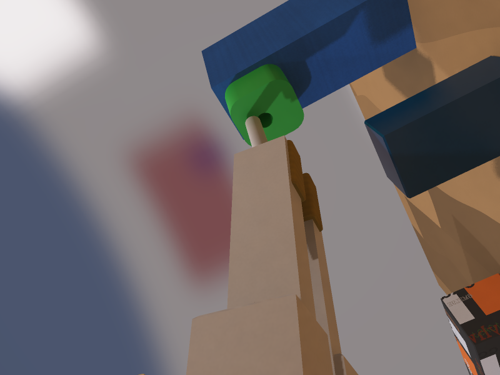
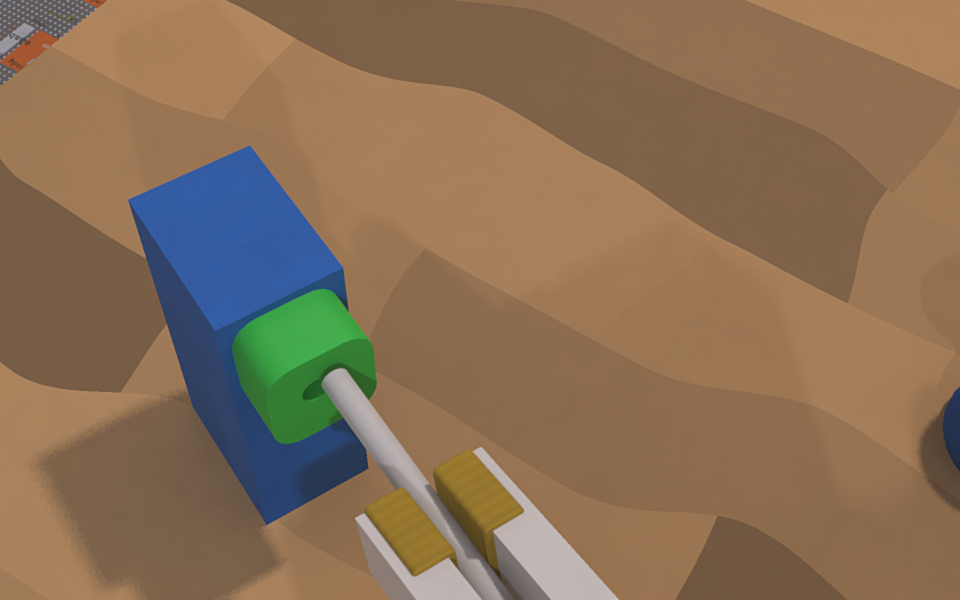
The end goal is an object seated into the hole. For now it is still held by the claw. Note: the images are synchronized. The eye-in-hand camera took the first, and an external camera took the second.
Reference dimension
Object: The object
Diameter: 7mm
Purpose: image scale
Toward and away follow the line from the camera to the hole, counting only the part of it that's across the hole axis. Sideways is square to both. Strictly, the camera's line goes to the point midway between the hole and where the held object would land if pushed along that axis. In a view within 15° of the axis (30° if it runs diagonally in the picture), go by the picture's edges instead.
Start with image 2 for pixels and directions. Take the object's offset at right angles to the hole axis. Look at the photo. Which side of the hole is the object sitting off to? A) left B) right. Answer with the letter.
B
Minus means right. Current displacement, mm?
-5 mm
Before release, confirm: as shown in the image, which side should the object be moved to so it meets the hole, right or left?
Left
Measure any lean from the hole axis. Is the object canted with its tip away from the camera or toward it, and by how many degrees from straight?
Tip away from the camera, 2°
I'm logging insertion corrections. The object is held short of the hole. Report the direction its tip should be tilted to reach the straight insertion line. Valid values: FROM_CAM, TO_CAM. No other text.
TO_CAM
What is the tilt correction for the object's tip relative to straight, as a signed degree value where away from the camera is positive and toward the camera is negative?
-2°
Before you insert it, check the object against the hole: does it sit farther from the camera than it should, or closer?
Closer
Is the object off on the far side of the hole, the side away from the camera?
No
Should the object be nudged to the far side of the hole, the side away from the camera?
Yes
